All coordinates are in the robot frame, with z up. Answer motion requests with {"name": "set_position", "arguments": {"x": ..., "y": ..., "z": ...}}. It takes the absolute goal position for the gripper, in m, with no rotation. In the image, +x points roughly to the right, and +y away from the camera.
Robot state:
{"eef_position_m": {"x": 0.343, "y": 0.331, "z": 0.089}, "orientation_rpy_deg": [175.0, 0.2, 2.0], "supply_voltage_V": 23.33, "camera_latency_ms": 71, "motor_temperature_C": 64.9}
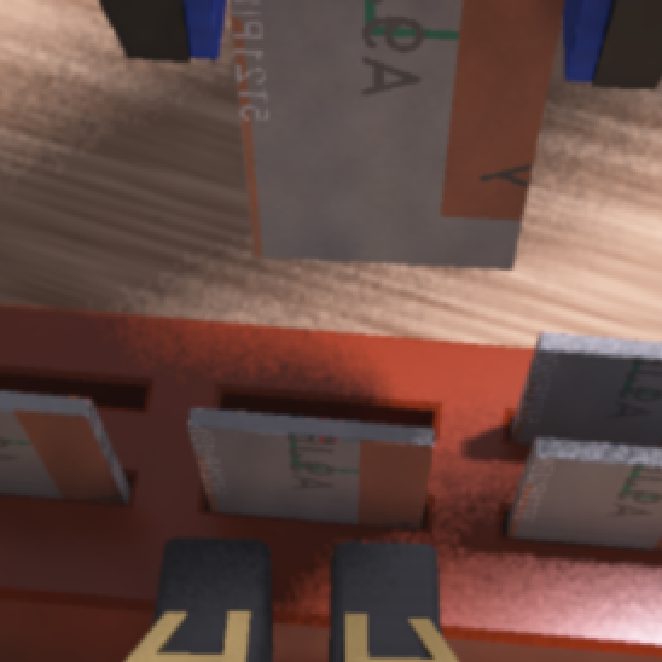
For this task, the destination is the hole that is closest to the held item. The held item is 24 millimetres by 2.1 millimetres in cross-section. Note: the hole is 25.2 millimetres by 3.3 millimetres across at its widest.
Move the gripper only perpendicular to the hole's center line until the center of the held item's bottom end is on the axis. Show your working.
Now at {"x": 0.343, "y": 0.331, "z": 0.089}
Move by {"x": -0.006, "y": -0.001, "z": 0.000}
x: 0.343 - 0.006 = 0.337
y: 0.331 - 0.001 = 0.330
z: 0.089 + 0.000 = 0.089
Answer: {"name": "set_position", "arguments": {"x": 0.337, "y": 0.330, "z": 0.089}}
